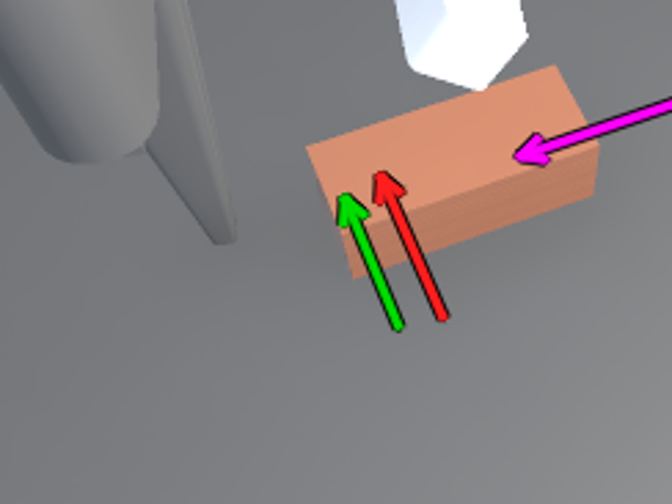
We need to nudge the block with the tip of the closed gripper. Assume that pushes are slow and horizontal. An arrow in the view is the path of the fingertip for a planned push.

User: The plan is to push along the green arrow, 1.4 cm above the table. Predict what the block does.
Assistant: It slides, and turns clockwise by about 25° (seen from above).
